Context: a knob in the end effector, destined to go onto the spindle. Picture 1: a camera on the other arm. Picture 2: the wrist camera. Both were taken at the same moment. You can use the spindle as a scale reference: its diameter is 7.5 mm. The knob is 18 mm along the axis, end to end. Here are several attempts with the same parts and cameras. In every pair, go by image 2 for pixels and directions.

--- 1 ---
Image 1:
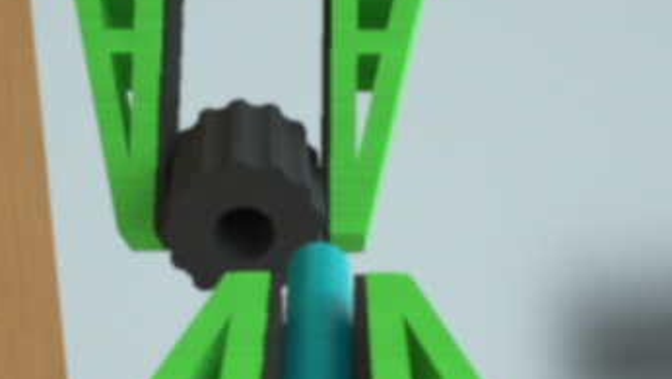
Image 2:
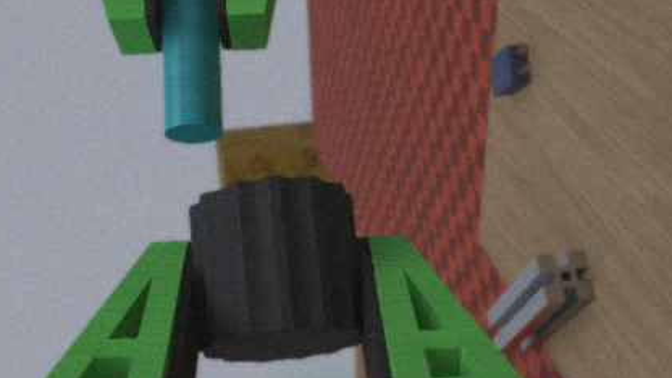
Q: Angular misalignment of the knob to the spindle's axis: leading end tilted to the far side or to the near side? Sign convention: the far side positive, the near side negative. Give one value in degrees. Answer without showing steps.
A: 4
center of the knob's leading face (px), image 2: (270, 205)
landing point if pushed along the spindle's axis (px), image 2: (267, 131)

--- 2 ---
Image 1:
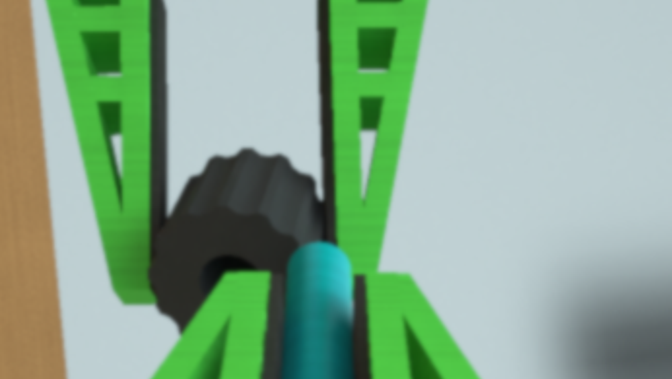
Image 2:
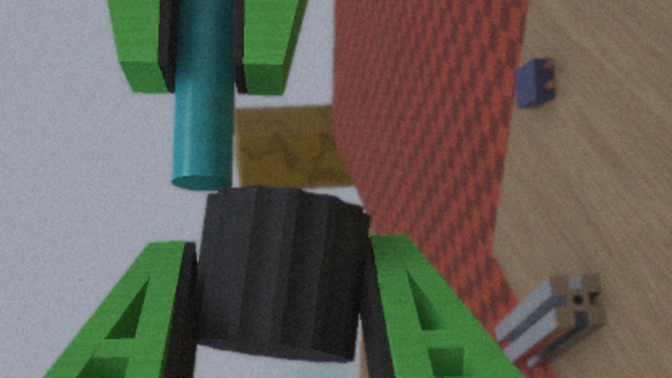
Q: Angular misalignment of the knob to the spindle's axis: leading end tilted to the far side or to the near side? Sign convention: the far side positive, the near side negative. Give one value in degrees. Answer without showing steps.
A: -1
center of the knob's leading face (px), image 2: (288, 207)
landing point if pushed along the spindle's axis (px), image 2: (289, 191)

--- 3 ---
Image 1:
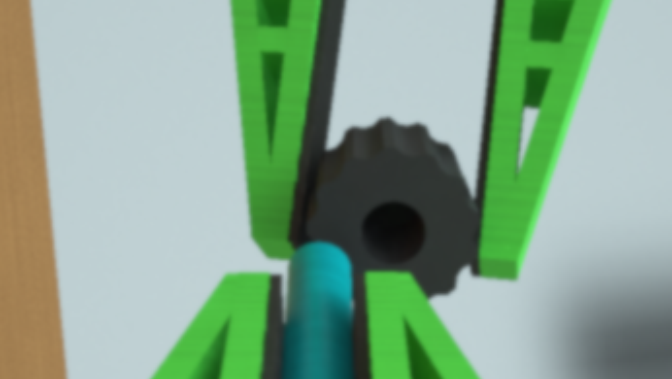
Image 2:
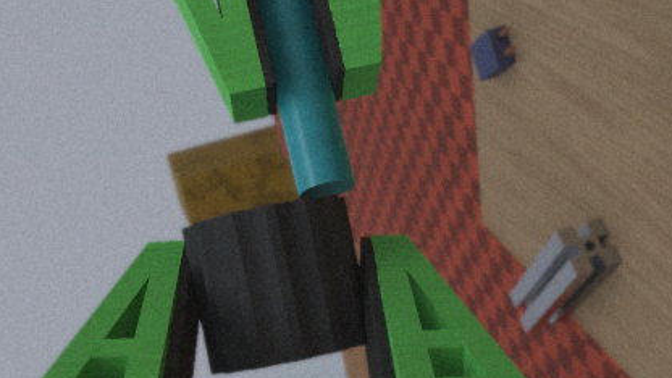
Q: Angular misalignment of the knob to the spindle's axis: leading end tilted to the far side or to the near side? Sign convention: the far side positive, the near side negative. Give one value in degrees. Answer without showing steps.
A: -10
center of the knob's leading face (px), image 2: (263, 213)
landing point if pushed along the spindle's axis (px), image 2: (259, 196)

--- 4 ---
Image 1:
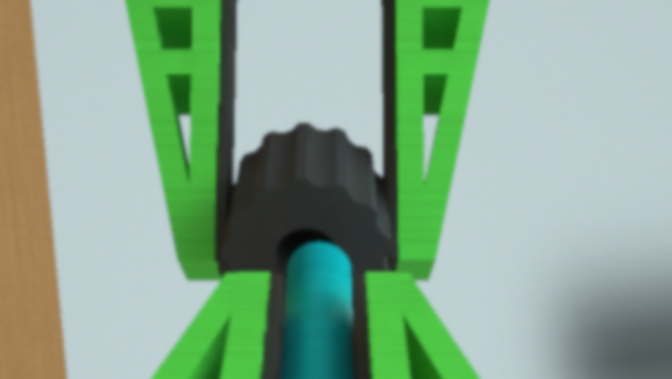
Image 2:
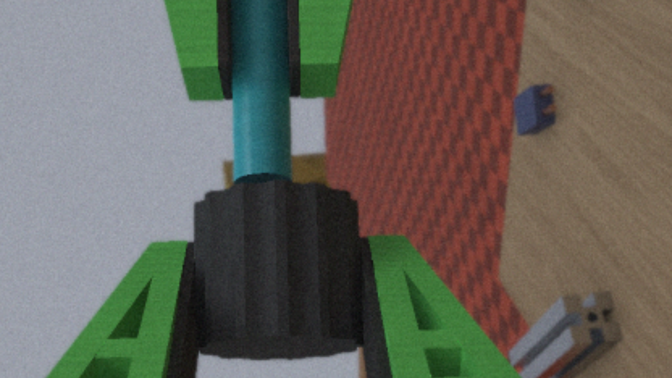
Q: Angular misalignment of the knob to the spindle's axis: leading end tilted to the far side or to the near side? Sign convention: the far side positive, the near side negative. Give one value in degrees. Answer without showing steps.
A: 0
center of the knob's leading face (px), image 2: (276, 205)
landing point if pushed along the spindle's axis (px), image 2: (275, 182)

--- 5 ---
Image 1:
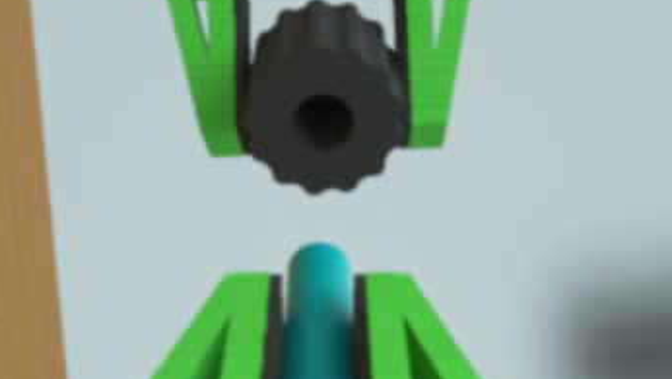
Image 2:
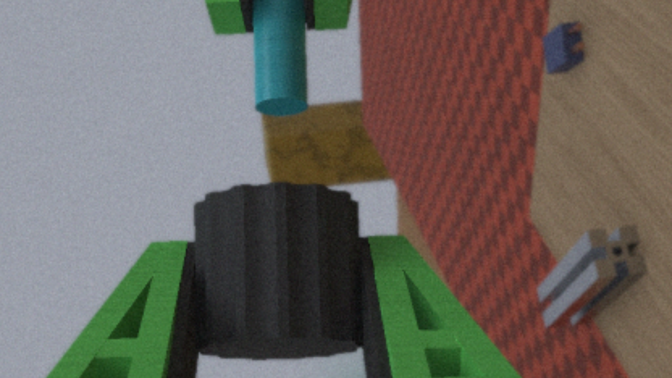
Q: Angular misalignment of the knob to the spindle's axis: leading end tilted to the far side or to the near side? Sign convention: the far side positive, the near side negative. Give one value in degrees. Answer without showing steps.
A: 2
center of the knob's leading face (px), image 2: (276, 206)
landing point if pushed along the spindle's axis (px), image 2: (273, 75)
